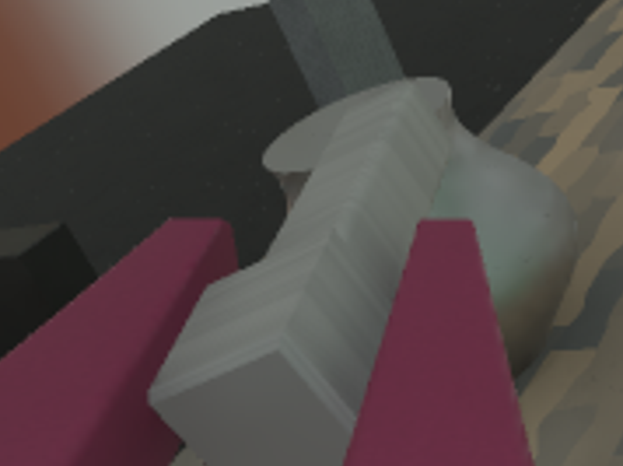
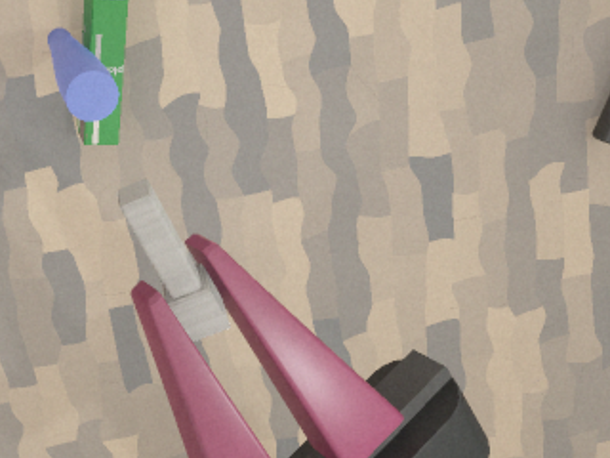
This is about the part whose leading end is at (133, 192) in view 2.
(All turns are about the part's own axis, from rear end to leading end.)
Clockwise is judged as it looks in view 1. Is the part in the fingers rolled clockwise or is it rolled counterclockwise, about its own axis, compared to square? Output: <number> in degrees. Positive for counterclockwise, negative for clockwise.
28.3
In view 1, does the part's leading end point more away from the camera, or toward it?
Away
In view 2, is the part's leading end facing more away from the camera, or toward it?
Toward
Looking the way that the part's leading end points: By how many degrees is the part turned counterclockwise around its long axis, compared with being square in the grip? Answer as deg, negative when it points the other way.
28.3
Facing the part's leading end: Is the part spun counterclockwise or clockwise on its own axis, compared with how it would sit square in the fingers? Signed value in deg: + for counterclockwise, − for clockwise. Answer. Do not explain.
-28.3
